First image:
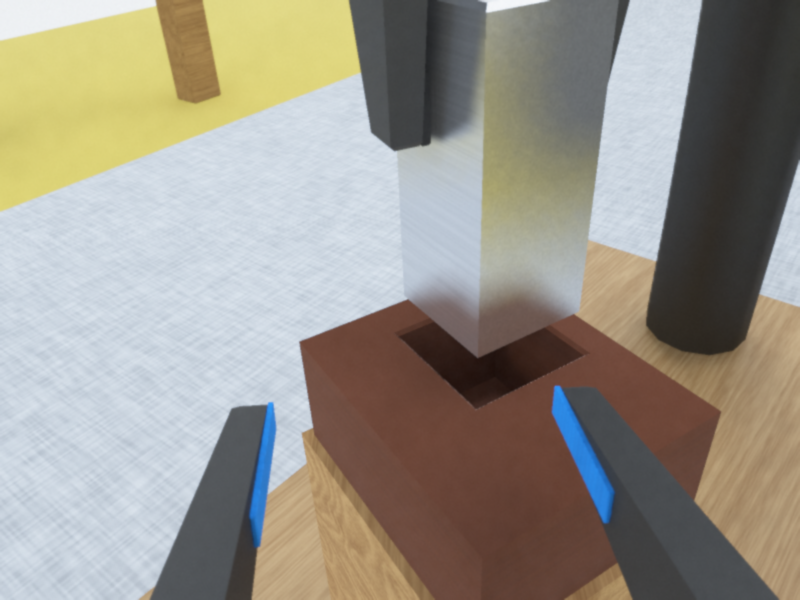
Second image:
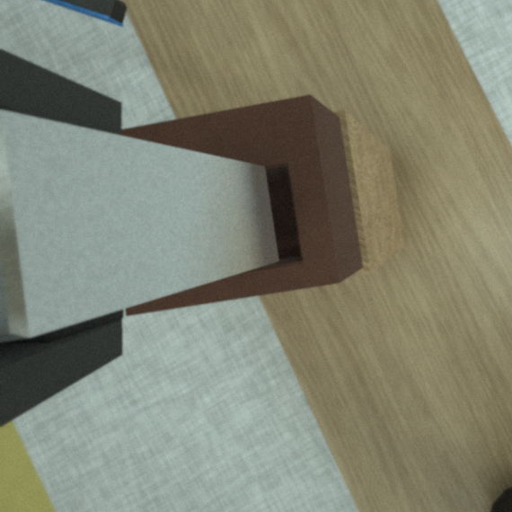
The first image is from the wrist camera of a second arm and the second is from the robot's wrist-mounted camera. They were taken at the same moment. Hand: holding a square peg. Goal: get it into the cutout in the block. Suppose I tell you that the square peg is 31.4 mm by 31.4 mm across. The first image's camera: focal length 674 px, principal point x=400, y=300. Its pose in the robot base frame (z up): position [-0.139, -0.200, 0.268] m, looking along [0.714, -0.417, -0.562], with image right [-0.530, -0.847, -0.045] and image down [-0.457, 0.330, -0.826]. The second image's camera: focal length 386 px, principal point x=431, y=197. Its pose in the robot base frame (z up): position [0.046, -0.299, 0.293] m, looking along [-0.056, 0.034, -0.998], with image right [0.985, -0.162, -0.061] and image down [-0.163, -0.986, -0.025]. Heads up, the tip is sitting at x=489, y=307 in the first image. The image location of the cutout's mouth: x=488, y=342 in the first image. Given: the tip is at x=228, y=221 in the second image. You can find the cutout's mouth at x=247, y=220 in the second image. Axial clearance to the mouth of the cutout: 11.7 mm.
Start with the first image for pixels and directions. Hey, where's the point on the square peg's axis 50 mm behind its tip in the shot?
x=495, y=115

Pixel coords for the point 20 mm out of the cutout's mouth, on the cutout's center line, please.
x=491, y=279

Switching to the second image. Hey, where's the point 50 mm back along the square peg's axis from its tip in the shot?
x=84, y=229

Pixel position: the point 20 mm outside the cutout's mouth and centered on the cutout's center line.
x=212, y=223

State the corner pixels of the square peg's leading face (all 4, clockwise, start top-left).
x=180, y=185, x=263, y=170, x=276, y=257, x=192, y=271

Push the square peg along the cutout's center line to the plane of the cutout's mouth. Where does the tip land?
x=247, y=220

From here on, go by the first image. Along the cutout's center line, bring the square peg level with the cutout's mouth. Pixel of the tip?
x=487, y=343

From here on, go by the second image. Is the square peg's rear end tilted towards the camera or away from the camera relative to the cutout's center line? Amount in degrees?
0°

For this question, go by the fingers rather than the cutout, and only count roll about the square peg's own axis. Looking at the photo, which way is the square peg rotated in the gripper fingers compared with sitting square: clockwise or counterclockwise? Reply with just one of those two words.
counterclockwise

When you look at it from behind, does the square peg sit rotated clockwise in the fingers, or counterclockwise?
counterclockwise
